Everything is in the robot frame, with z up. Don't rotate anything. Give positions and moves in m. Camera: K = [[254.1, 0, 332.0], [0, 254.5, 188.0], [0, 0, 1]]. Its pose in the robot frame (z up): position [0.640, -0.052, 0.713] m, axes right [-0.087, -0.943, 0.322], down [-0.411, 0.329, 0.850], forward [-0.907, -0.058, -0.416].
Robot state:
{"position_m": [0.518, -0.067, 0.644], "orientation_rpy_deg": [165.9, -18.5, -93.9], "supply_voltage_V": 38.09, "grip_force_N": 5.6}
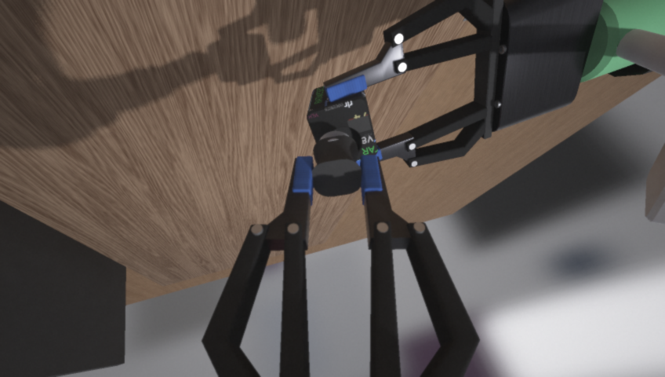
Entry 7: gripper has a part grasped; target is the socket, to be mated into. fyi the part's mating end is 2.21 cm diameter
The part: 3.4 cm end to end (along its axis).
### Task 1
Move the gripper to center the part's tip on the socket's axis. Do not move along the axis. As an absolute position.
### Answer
[0.515, -0.072, 0.647]
